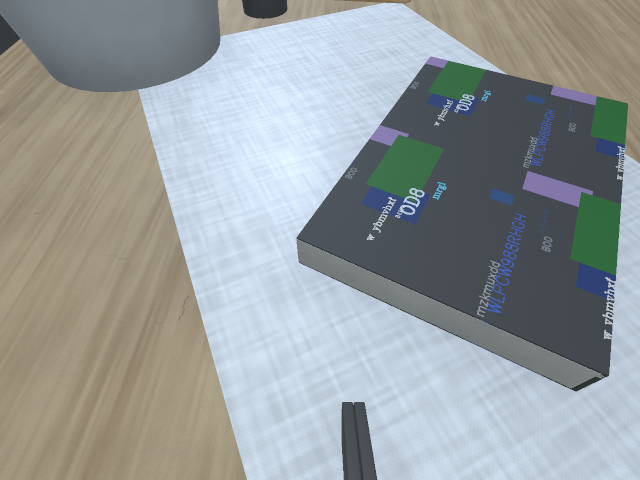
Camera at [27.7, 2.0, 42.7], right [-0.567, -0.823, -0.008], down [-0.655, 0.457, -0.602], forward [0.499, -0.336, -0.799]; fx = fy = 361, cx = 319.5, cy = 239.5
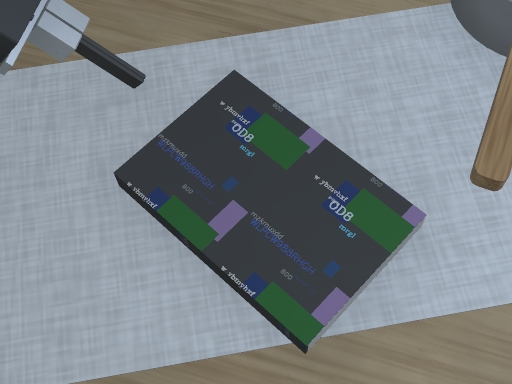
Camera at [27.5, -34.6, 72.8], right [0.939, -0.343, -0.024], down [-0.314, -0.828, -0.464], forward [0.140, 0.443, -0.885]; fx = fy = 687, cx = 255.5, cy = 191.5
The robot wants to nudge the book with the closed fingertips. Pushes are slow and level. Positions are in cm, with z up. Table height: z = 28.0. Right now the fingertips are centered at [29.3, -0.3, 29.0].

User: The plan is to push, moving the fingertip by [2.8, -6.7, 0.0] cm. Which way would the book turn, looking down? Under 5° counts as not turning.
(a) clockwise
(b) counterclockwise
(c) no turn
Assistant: c
